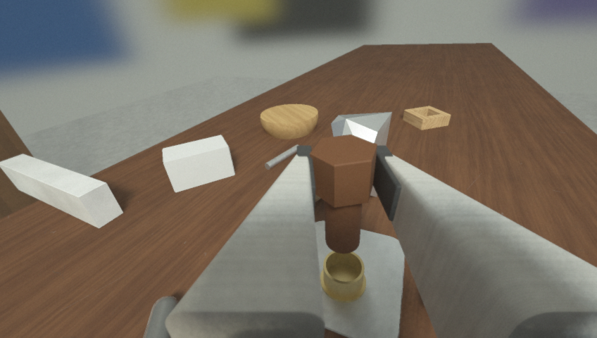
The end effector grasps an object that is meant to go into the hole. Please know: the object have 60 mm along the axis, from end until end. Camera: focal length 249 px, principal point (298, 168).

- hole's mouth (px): (343, 265)
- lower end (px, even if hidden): (342, 242)
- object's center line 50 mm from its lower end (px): (343, 167)
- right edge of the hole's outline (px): (361, 267)
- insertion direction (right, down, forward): [0.06, 0.85, 0.52]
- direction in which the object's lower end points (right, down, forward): [0.08, 0.85, 0.53]
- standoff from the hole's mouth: 19.0 mm
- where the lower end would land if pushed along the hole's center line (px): (341, 264)
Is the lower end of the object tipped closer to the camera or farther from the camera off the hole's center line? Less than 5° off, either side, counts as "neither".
neither
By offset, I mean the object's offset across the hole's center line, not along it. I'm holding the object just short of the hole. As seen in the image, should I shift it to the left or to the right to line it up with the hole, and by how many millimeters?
To the right, 1.4 mm
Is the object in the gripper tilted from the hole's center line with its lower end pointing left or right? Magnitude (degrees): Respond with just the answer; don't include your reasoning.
right, 1°
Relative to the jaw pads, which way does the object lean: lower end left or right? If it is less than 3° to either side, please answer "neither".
right
